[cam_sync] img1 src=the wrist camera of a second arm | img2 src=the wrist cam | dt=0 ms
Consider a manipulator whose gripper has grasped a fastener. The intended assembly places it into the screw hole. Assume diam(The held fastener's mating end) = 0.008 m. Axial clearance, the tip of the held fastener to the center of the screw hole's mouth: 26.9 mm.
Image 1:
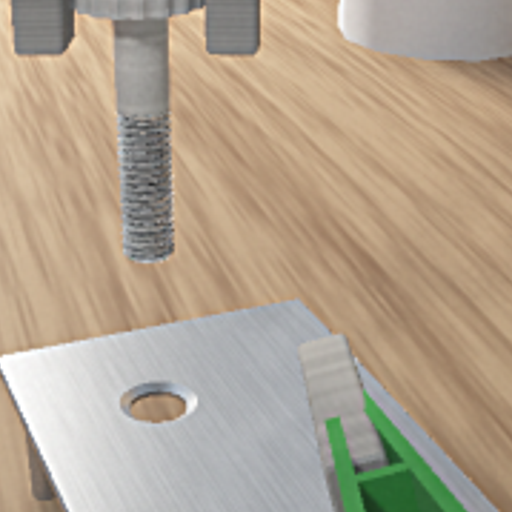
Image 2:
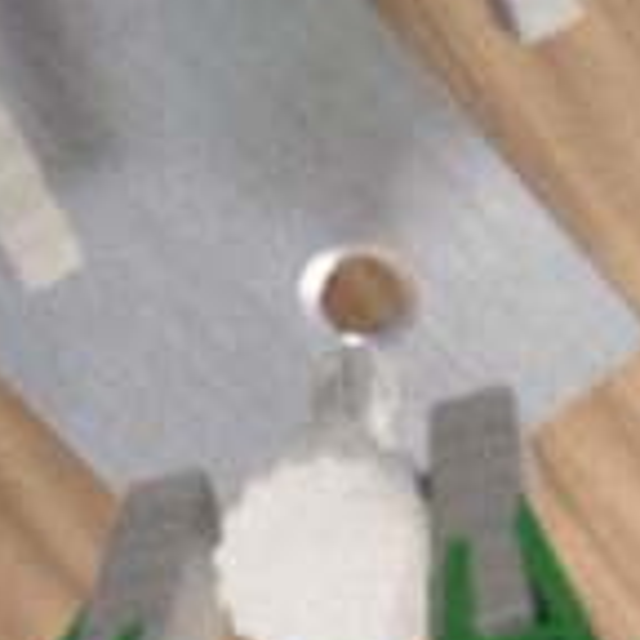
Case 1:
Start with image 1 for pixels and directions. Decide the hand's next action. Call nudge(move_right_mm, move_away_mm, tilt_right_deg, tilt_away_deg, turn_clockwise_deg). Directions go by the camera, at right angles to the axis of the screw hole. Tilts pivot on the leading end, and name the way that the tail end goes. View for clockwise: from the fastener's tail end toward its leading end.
nudge(0.6, 0.4, 0, 0, 0)
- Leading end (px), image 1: [148, 252]
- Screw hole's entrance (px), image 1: [158, 401]
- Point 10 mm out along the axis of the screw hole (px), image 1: [156, 348]
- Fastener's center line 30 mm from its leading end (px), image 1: [141, 61]
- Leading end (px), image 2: [355, 378]
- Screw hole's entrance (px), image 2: [360, 299]
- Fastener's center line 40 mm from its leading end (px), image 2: [337, 548]
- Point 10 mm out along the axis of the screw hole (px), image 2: [357, 328]
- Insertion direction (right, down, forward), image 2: [0.01, -0.40, 0.92]
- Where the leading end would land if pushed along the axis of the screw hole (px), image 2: [363, 294]
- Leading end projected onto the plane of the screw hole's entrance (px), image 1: [154, 403]
